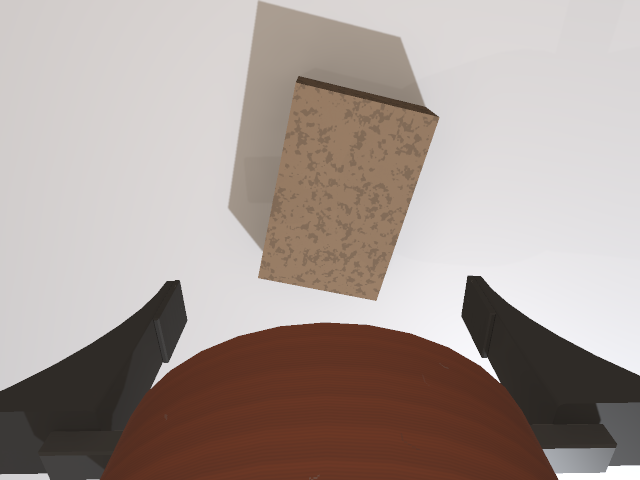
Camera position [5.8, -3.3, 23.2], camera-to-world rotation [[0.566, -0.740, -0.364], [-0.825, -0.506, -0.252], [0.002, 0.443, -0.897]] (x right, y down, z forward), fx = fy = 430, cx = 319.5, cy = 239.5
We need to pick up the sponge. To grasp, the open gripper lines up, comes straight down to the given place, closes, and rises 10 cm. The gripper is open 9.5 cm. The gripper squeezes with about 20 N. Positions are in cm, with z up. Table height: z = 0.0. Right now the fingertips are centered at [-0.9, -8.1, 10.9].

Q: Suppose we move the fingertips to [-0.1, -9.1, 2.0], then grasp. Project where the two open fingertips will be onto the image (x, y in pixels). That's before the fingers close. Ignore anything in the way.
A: [256, 203] and [437, 199]

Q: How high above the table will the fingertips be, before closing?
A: 2.0 cm

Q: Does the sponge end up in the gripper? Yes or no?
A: Yes
